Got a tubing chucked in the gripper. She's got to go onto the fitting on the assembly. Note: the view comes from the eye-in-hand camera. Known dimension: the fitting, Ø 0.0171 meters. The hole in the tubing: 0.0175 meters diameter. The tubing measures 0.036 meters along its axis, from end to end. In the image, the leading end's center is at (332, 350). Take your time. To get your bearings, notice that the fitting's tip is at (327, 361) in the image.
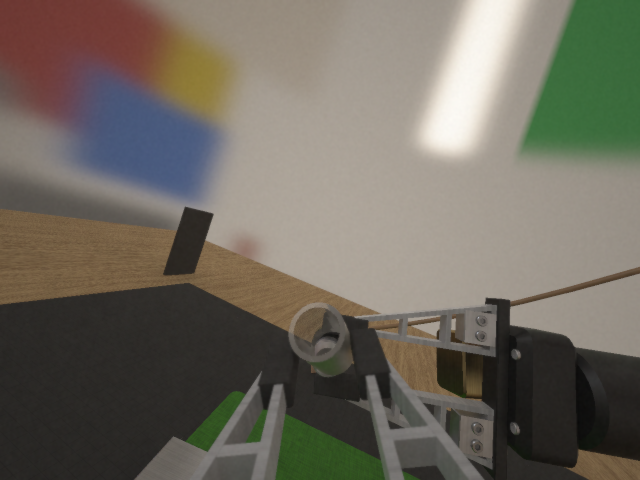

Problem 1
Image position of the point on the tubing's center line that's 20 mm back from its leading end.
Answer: (324, 340)

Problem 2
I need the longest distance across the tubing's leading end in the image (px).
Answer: 48

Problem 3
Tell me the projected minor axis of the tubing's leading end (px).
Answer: 44

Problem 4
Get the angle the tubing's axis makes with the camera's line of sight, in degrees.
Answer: 14

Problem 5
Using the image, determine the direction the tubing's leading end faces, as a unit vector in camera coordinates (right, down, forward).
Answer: [0.20, 0.55, 0.81]

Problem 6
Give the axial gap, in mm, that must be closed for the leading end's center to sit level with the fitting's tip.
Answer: Can't tell exactly when looking along the axis: probably 2 to 17 mm. A side view would settle it.

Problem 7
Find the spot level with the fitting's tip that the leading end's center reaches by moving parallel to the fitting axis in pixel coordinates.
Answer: (332, 347)

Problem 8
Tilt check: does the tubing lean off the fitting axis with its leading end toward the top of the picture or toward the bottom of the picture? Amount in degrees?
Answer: 24 deg down

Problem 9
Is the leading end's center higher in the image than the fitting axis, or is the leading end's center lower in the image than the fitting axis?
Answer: higher

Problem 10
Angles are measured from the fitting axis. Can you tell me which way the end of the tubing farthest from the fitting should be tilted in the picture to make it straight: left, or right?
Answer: Right

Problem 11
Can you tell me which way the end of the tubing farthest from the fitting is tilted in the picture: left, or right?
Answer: Left

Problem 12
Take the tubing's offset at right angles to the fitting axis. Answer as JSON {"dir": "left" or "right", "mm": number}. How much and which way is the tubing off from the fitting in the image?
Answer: {"dir": "right", "mm": 2.4}

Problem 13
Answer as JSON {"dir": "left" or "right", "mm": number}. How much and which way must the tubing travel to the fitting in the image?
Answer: {"dir": "left", "mm": 2.4}

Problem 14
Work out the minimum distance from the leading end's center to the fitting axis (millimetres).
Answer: 7.1
